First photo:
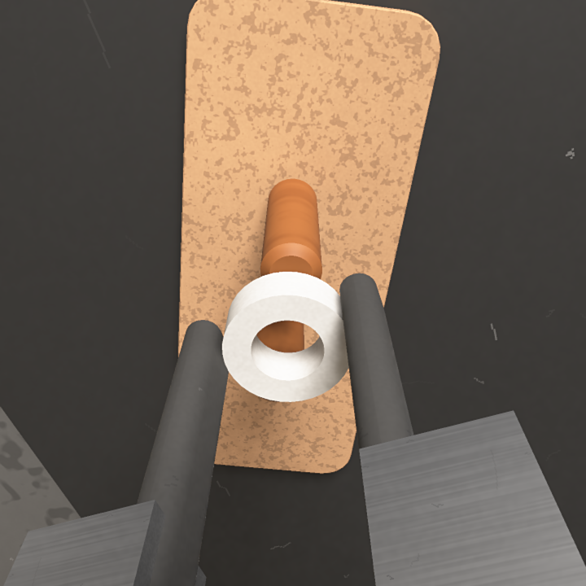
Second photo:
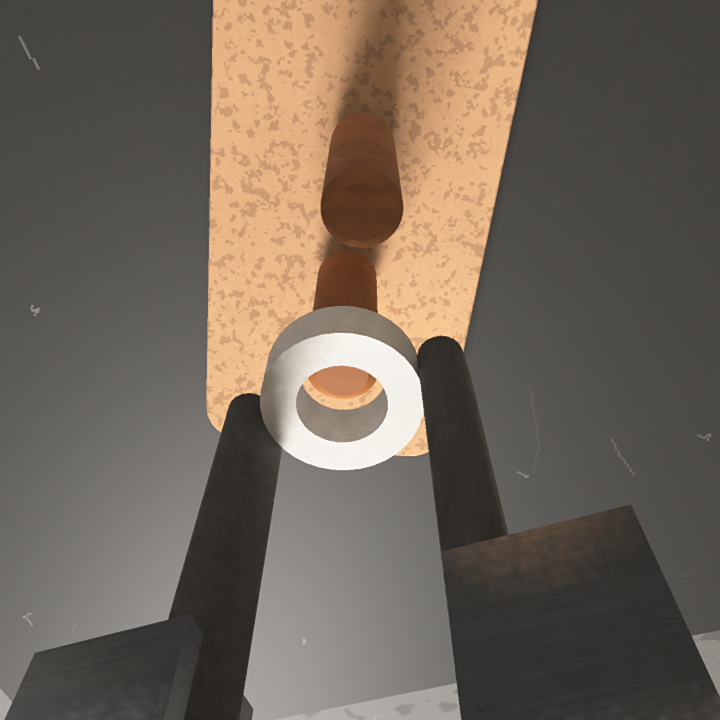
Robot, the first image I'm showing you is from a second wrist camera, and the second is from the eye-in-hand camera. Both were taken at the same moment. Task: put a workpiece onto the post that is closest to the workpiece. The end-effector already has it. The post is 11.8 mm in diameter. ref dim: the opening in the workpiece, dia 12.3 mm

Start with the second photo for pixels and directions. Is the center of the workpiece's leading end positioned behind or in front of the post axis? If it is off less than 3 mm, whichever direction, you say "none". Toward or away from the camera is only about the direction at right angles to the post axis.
in front
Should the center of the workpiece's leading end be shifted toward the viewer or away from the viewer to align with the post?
away
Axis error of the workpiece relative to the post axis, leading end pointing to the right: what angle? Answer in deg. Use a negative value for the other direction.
0
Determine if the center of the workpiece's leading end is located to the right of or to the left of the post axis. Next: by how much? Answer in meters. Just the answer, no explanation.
0.0002 m right
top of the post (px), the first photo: (291, 275)
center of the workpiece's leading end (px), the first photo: (288, 324)
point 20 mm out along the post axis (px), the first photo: (290, 335)
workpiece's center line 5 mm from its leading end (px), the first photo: (287, 340)
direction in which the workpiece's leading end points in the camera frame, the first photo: [0.00, -0.49, 0.87]
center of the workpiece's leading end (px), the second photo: (343, 373)
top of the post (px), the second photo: (342, 373)
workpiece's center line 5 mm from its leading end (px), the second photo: (342, 392)
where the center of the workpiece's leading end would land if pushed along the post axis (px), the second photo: (344, 344)
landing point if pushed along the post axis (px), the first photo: (288, 299)
